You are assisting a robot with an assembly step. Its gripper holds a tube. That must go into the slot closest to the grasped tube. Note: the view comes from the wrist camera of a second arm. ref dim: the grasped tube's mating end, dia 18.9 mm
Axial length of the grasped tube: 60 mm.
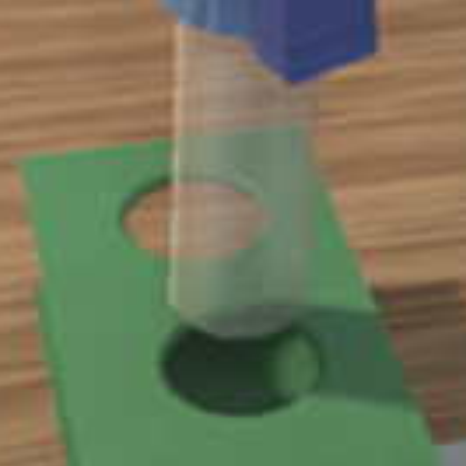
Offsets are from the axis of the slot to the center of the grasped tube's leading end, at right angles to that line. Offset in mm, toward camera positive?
-5.4 mm
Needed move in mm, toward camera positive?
5.4 mm
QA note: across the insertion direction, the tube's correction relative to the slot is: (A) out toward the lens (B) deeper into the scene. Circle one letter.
A
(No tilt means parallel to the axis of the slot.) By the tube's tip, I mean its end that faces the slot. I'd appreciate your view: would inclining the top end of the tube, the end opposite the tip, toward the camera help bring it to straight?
Yes
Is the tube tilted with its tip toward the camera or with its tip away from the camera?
It's tilted 6° with its tip toward the camera.
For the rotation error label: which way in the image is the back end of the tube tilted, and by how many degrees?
Right, 3°
